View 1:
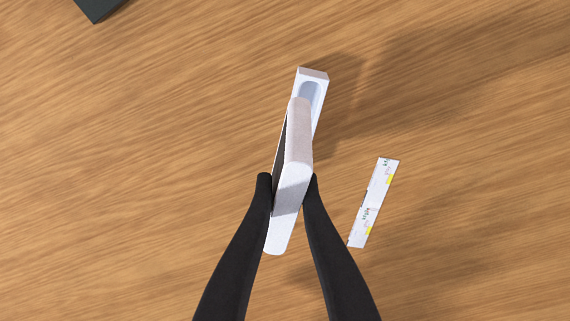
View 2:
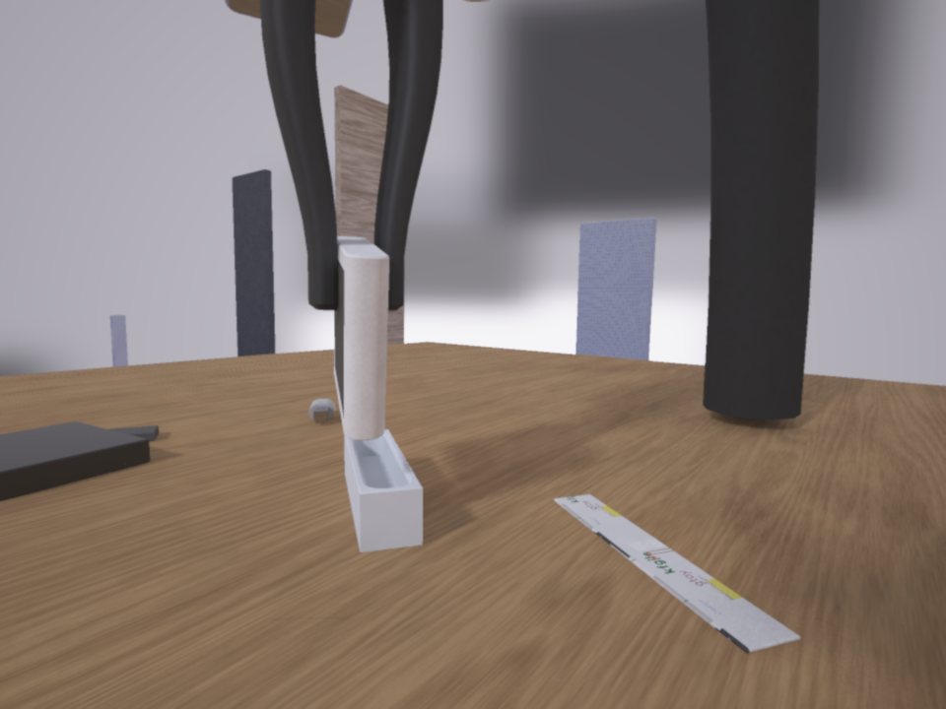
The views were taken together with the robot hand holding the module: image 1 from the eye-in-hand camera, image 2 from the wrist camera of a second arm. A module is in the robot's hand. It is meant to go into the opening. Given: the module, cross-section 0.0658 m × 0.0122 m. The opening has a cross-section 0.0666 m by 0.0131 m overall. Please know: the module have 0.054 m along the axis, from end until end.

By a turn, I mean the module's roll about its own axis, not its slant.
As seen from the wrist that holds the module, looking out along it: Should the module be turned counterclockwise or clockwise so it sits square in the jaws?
counterclockwise
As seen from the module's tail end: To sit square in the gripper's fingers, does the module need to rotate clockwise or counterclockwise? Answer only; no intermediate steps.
counterclockwise
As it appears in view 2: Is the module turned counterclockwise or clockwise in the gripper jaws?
clockwise
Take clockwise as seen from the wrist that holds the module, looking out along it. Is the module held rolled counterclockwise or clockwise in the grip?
clockwise
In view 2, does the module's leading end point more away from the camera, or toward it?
away
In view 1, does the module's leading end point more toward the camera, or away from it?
away
